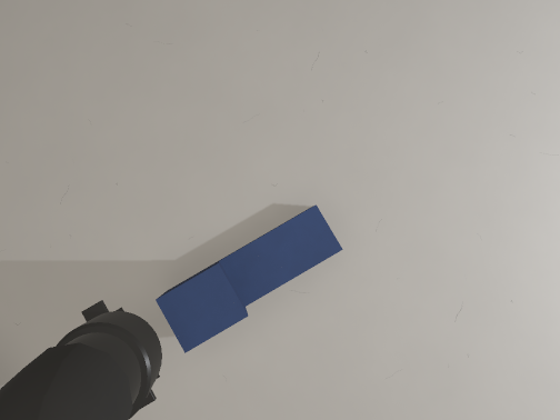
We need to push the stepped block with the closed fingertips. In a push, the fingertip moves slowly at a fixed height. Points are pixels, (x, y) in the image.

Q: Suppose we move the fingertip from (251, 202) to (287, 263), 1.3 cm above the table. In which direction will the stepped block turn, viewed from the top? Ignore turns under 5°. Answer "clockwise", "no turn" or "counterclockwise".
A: clockwise
